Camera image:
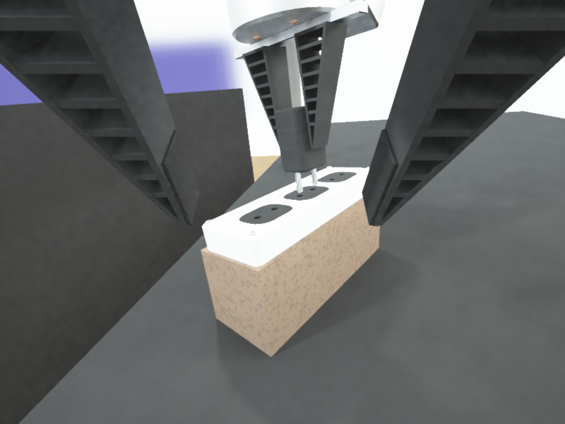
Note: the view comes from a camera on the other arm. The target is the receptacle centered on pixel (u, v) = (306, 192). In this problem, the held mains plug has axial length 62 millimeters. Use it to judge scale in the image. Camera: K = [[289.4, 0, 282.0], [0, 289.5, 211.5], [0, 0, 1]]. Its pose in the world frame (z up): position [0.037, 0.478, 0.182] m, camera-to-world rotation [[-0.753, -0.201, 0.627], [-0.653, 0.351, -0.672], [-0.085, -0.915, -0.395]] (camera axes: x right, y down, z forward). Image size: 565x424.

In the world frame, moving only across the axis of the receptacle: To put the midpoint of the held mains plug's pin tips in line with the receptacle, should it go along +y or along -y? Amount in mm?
18.5 mm -y
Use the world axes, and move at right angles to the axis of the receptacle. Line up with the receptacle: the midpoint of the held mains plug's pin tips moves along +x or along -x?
+x
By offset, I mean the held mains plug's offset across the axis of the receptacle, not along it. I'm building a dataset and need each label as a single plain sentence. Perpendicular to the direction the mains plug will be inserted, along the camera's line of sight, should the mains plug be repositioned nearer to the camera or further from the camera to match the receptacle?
It should be repositioned further from the camera.
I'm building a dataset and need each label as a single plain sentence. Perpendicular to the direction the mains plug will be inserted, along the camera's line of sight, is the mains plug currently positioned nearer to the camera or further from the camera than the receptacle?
It is positioned nearer to the camera.
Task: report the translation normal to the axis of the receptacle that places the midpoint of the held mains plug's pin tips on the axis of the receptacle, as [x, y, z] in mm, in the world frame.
[16.9, -18.5, -1.5]
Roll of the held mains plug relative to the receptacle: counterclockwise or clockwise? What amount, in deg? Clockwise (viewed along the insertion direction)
3 deg clockwise
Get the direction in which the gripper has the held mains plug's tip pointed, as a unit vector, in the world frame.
[-0.09, 0.00, -1.00]
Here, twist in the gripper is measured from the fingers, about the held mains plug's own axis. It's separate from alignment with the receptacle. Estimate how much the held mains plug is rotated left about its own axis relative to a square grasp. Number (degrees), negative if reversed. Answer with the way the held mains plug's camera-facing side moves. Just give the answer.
0
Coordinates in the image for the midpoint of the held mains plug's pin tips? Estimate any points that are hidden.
(307, 188)
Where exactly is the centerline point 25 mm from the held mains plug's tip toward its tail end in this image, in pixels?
(303, 157)
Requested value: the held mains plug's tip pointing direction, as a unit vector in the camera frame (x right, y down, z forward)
[0.15, 0.93, 0.34]
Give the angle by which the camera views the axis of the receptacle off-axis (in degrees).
73
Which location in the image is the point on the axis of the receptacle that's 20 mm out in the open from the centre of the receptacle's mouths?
(303, 170)
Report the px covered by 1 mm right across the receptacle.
1.1
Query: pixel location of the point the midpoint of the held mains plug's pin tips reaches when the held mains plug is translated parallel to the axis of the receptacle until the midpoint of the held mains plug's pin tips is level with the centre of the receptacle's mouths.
(309, 201)
